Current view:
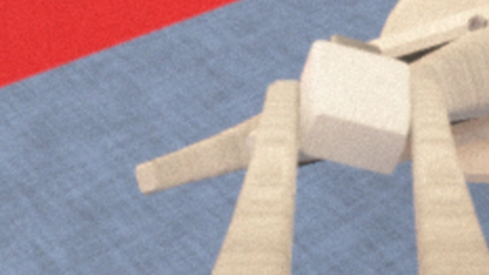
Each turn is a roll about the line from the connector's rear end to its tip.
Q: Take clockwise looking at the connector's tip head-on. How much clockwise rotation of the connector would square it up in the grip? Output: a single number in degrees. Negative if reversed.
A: +17.6
